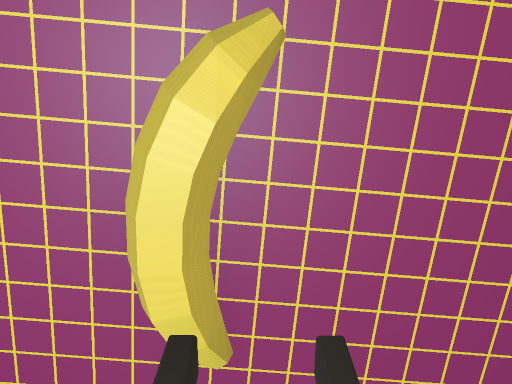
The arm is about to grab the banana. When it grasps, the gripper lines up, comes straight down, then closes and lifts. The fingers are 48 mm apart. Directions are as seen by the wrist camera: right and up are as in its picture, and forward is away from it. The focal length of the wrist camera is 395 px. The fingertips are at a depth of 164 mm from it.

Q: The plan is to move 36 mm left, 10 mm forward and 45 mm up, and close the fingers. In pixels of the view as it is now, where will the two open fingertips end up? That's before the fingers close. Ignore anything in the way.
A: (120, 242) and (229, 242)

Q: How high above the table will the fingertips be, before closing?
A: 11 mm

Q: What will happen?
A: It's held firmly, and lifts cleanly.
